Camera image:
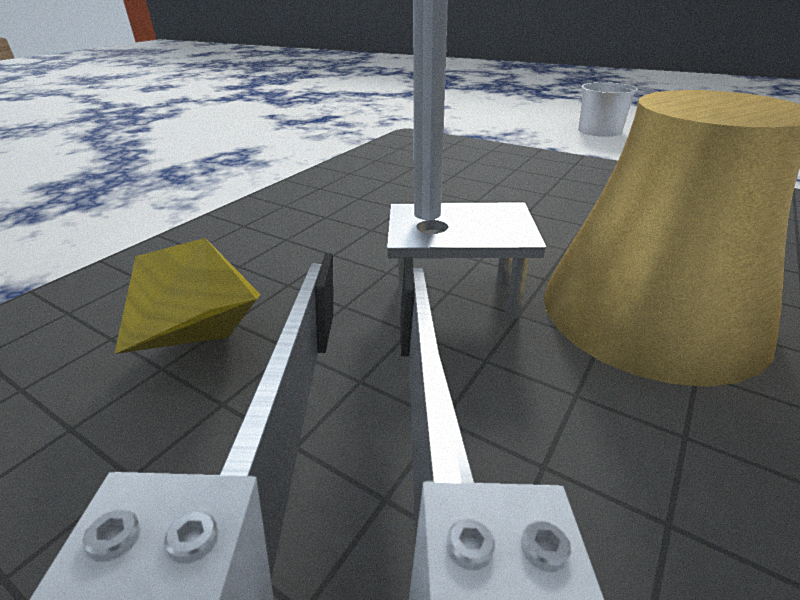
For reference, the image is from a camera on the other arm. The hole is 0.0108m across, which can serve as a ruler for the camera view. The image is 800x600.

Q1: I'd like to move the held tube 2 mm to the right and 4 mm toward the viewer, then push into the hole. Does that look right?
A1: Yes. It's already straight, so go ahead.
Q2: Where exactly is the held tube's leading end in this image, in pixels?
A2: (427,214)
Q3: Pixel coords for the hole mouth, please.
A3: (432,226)
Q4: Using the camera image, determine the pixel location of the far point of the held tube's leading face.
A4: (427,208)
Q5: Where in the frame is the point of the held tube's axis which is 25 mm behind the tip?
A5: (428,138)
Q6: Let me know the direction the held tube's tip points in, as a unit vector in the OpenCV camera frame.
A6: [0.02, 0.82, 0.57]
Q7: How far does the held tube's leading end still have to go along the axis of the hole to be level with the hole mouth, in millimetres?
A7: 3 mm
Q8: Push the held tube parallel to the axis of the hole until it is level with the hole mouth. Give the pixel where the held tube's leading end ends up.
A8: (427,221)
